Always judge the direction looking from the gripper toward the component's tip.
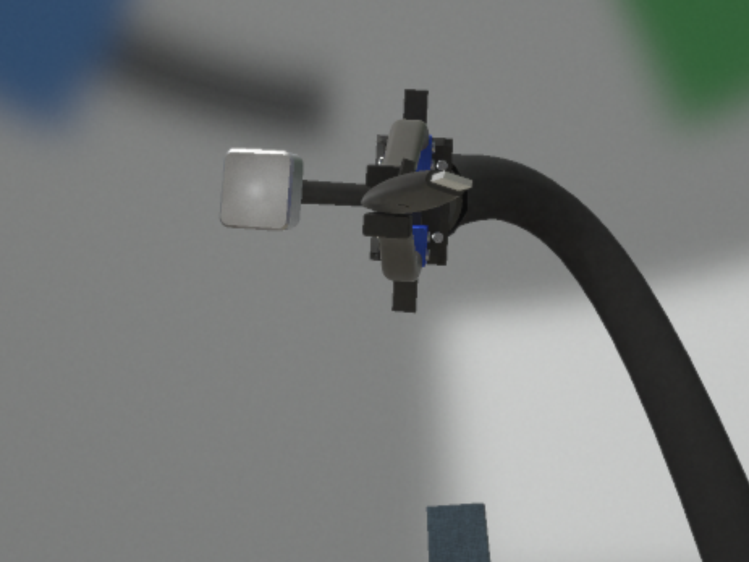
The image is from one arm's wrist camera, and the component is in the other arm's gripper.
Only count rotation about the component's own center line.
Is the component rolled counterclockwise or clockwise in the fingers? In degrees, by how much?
counterclockwise, 14 degrees
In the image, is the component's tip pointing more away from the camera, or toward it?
toward
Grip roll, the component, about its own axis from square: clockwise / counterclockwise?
counterclockwise
